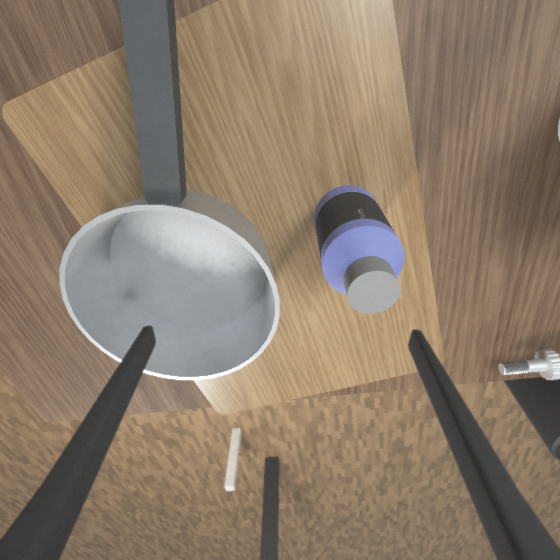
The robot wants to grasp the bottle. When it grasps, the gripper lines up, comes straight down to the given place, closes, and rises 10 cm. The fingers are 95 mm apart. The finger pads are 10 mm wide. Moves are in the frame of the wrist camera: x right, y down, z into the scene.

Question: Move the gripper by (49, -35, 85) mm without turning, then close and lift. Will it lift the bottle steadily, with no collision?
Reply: Yes.

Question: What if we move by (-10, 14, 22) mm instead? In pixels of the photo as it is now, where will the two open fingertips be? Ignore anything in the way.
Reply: (150, 358) and (368, 361)

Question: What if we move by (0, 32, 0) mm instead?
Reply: (154, 420) and (409, 424)

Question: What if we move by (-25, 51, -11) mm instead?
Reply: (70, 489) and (349, 494)

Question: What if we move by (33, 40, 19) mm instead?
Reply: (247, 420) and (470, 424)

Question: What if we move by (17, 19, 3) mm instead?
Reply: (201, 383) and (451, 387)

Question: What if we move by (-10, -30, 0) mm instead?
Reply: (127, 252) and (382, 255)
